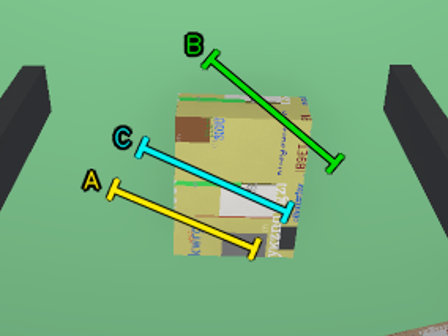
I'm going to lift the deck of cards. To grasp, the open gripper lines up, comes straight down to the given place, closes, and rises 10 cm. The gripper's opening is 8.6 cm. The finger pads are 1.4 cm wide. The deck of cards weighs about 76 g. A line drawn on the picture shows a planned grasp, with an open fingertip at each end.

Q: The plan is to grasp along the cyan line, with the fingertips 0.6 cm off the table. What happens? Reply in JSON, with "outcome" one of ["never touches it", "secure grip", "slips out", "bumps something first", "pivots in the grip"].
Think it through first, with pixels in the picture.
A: Open fingertips: (142, 147) and (287, 212)
Way in: a finger hits the deck of cards at (291, 240).
Answer: {"outcome": "bumps something first"}
